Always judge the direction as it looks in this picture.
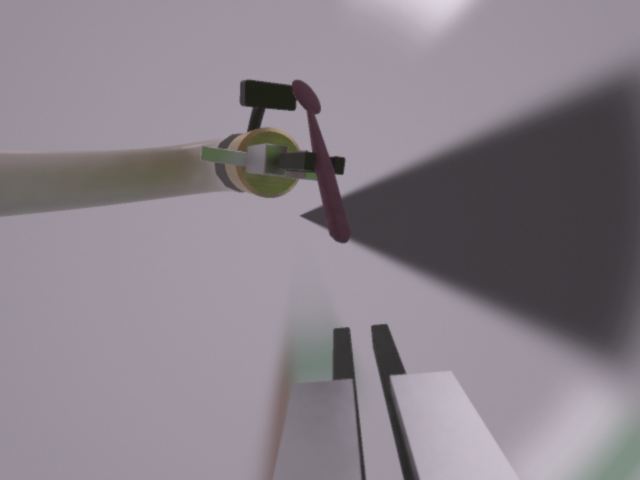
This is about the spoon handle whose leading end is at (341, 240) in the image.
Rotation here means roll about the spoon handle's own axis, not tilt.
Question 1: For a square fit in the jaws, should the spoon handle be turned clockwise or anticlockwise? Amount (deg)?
Anticlockwise, 16.0°
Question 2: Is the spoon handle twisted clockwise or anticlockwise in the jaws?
Clockwise
